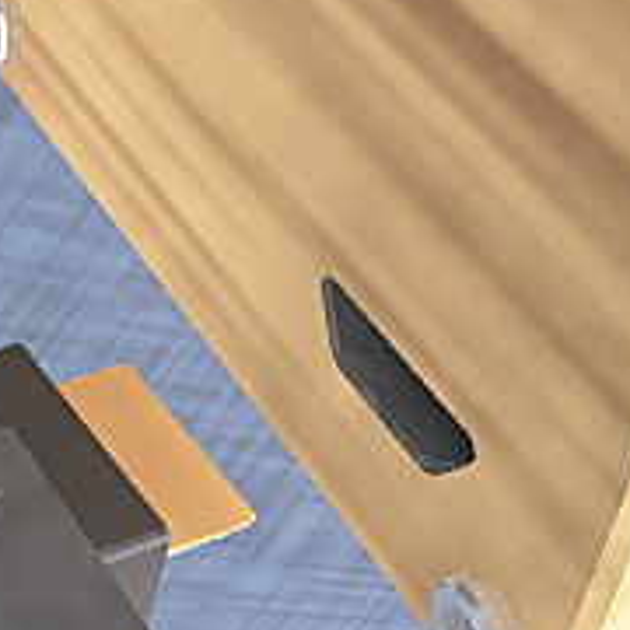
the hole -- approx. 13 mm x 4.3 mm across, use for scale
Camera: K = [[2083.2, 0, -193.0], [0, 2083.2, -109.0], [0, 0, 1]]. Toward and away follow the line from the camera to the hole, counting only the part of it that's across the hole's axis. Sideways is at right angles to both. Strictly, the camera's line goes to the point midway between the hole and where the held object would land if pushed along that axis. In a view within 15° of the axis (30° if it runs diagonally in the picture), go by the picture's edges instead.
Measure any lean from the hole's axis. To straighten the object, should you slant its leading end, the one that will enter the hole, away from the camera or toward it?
toward

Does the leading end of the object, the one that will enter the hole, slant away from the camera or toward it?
away

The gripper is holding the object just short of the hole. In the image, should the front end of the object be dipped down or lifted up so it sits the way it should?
down

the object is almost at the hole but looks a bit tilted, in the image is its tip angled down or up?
its tip is angled up.

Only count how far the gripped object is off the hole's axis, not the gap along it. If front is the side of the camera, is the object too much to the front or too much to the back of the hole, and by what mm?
Too much to the back, 5 mm.
